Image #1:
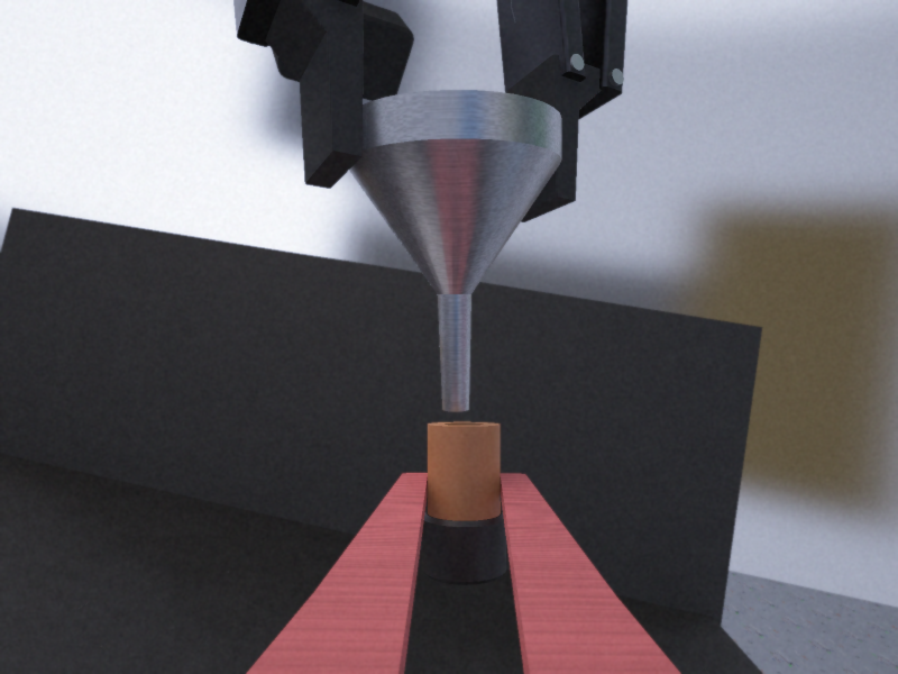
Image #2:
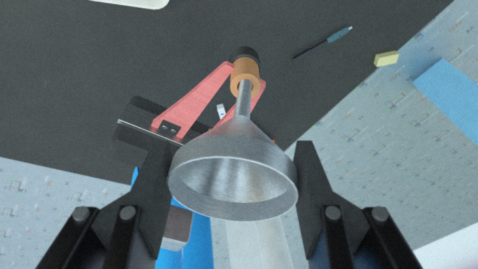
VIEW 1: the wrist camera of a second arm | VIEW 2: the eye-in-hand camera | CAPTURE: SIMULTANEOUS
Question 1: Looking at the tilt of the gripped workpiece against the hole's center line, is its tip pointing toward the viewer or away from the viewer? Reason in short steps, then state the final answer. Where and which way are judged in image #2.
If it were straight, the gripped workpiece would be seen about 30° from end-on
It's seen about 39° from end-on
Its tail end leans 39 - 30 = 9° away from the viewer, so its tip points toward the viewer
So: toward
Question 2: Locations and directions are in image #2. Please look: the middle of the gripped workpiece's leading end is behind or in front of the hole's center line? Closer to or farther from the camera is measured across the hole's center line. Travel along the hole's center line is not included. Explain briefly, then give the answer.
Image #2: tip at (245, 83), hole at (245, 87)
Image #1: tip at (455, 409), hole at (463, 424)
Let g be the gap along the axis, d the offset away from image #2's camera, and s the offset to the right in image #2
s ≈ 0.4 mm
In image #2 it looks -2.0 mm out along the axis: 0.52 g + 0.86 d = -2.0
In image #1 it looks 4.0 mm out along the axis: 1.0 g - 0.05 d + 0.03 s = 4.0
Solving: g = 3.8 mm, d = -4.6 mm
So: in front
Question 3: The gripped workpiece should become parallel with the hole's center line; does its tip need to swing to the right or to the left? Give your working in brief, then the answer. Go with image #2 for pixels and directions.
Tip at (245, 83)
50 mm back along its center line: (237, 149)
If it were straight, that would be at (247, 139)
The difference has a component of 11.1 px to the left
At about 2.12 px/mm, that's 11.1 / 2.12 = 5.2 mm
Its tail end leans asin(5.2 / 50) = 6° that way, so its tip points to the right
So: left
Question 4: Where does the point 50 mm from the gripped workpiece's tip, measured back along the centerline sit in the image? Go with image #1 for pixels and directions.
(453, 220)
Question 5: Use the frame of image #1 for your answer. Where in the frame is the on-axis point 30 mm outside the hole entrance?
(463, 310)
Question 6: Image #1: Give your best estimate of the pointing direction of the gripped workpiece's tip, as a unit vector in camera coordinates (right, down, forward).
[0.01, 1.00, 0.09]
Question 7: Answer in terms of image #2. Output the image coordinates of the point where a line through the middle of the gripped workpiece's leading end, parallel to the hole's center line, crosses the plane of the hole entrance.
(245, 80)
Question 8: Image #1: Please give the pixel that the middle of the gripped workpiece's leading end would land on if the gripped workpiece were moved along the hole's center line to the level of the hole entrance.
(455, 423)
